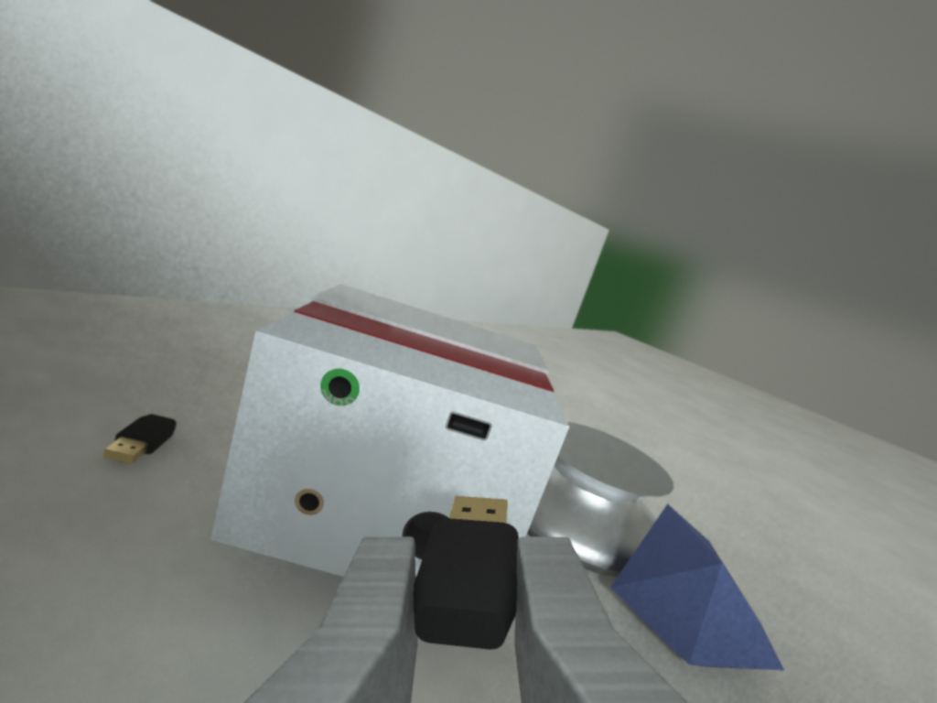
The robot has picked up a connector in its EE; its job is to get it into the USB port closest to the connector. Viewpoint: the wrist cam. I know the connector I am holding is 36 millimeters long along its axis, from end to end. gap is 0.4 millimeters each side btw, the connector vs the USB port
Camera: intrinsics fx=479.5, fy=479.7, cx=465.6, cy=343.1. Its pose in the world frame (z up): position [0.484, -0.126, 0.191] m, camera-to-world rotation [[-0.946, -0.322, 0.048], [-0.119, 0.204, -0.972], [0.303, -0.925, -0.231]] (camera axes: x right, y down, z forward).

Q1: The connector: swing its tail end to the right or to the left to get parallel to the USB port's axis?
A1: Right
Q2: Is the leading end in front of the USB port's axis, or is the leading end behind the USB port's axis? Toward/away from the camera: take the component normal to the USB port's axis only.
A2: Behind
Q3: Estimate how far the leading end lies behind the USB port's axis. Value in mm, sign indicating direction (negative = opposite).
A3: 1.4
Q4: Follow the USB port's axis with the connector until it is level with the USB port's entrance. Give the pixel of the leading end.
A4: [479, 430]
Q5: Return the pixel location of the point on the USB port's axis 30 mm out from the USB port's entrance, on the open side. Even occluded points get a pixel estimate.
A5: [467, 474]
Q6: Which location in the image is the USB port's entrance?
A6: [468, 426]
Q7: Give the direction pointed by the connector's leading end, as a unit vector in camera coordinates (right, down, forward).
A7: [0.13, -0.20, 0.97]
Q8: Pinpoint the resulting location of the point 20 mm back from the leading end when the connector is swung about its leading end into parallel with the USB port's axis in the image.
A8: [482, 566]
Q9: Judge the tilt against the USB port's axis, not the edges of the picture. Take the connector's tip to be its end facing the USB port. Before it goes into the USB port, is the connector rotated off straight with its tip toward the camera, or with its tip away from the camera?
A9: It's rotated with its tip away from the camera.
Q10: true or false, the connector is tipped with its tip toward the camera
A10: false
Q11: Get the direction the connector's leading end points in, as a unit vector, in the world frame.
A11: [-0.01, -1.00, 0.00]
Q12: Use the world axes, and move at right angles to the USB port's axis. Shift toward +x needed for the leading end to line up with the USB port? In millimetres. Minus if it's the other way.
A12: 3.5
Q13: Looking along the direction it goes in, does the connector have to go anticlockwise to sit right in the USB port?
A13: No
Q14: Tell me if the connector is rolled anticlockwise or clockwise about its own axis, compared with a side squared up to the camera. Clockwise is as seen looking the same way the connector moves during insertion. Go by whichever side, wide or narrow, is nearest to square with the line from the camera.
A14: Anticlockwise
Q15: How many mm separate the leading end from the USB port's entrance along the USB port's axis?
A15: 41.6 mm
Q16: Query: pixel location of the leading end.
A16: [481, 505]
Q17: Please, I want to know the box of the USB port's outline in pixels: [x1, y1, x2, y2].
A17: [446, 412, 490, 439]
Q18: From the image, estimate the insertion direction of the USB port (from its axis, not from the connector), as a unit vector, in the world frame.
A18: [0.11, -0.99, 0.00]
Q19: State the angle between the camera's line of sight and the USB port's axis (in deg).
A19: 24 degrees
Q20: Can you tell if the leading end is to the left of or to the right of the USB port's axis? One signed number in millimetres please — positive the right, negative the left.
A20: 3.2
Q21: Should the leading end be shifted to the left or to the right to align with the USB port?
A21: Left
